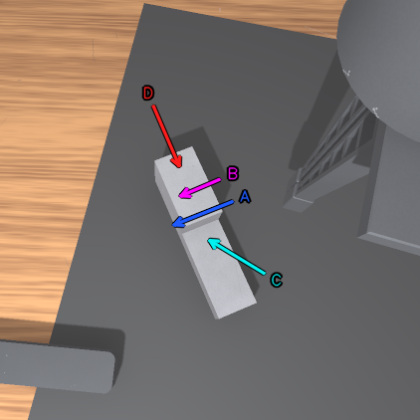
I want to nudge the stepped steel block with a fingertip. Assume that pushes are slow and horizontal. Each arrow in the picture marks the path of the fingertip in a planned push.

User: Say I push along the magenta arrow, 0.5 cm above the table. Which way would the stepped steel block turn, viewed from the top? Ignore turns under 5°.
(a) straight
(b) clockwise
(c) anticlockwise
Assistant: c
